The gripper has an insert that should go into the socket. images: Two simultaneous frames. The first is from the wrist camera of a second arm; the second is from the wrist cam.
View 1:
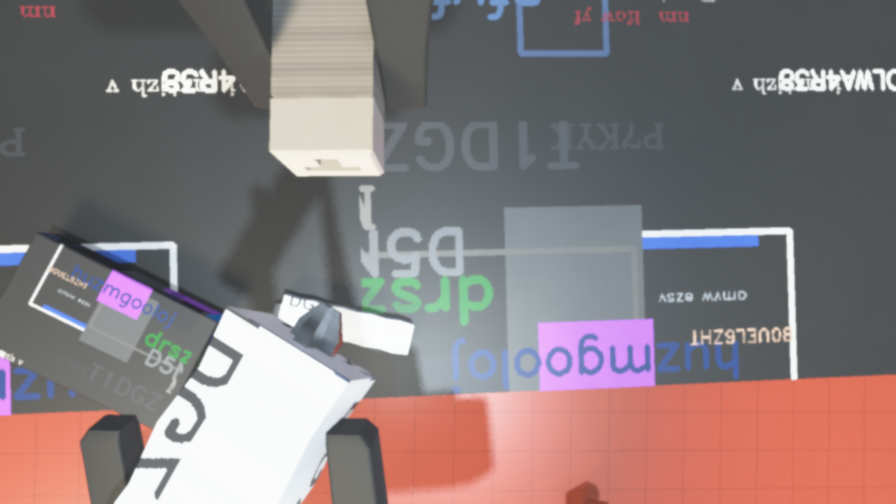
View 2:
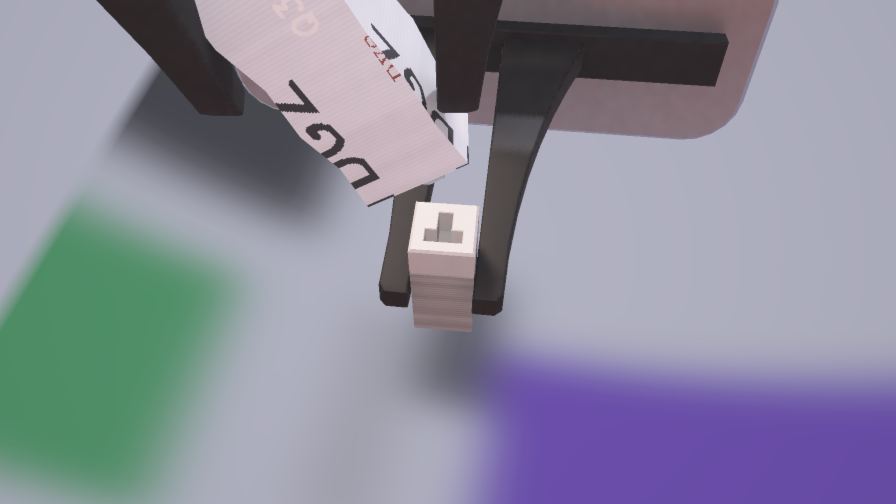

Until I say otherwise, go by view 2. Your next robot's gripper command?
Swing the insert's tail end 30.0° to the right and 3.9° nearer to the camera, pivoting on its tip. Roll it 6.2° clockwise, as seen from its tail end. Shift the insert 0.9 mm to the right and 3.3 mm further from the camera. Then slide it straight in.
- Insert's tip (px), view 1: [329, 306]
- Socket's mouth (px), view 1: [330, 165]
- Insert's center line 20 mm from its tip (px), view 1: [237, 463]
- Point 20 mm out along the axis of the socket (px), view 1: [328, 348]
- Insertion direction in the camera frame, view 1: [0.00, -1.00, 0.10]
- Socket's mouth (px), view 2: [444, 226]
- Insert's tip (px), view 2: [437, 175]
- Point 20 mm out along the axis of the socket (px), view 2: [443, 134]
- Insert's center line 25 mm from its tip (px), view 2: [325, 37]
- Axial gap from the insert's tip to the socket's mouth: 15.4 mm
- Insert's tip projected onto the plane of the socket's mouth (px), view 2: [439, 243]
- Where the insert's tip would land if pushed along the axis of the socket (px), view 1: [331, 172]
